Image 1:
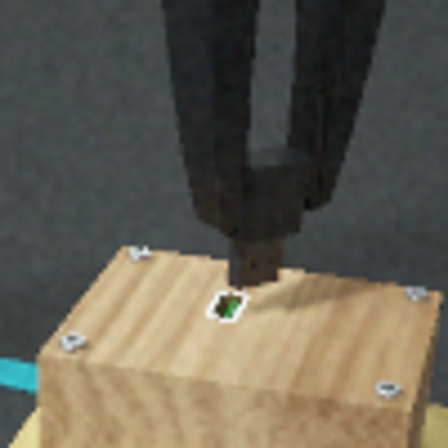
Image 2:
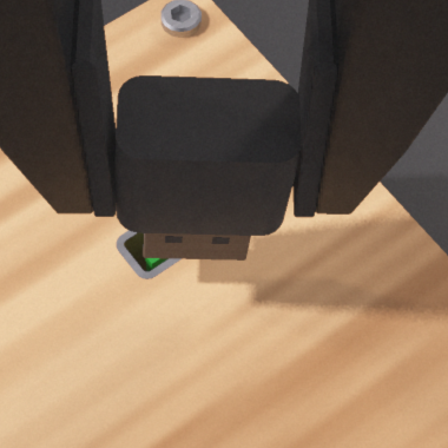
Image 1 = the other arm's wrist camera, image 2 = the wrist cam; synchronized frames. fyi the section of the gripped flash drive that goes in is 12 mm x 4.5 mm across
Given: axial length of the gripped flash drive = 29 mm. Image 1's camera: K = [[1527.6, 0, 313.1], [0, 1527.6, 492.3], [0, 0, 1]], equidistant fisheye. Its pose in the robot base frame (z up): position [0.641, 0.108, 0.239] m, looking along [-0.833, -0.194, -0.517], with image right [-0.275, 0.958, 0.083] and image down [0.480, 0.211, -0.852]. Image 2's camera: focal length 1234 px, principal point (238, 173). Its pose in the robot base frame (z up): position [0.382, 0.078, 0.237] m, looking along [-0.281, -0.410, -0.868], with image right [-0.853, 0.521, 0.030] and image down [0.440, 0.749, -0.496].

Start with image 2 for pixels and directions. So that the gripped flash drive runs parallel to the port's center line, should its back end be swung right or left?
left
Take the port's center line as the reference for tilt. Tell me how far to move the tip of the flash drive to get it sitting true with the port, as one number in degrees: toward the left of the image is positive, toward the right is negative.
-3°
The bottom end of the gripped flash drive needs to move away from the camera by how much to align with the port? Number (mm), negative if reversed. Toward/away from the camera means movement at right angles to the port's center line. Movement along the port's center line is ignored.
5.0
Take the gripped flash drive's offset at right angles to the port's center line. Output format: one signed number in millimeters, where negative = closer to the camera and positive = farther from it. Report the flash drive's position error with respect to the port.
-5.0
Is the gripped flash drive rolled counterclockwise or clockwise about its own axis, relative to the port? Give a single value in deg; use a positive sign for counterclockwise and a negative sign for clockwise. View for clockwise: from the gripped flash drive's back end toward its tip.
-37
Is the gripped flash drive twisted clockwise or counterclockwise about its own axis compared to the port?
clockwise
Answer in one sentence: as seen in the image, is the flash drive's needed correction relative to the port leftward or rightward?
Its needed correction is leftward.
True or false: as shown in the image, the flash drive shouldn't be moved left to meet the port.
False
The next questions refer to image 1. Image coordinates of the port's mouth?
(227, 306)
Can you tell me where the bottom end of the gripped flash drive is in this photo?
(252, 282)
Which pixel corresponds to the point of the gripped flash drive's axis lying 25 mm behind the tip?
(267, 175)
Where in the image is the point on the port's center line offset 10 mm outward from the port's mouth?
(229, 264)
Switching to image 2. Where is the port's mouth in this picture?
(175, 231)
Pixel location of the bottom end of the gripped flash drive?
(194, 242)
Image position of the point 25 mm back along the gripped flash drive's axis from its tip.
(207, 139)
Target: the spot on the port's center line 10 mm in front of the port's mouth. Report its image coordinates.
(174, 192)
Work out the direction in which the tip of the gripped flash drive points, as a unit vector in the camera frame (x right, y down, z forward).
[-0.08, 0.46, 0.88]
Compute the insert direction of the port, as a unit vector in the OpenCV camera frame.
[-0.03, 0.50, 0.87]
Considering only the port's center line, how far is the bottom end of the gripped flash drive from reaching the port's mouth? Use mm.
6.8 mm
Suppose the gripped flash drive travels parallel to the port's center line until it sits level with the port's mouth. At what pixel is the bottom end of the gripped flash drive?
(195, 267)
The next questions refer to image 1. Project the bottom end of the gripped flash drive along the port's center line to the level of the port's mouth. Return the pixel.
(250, 311)
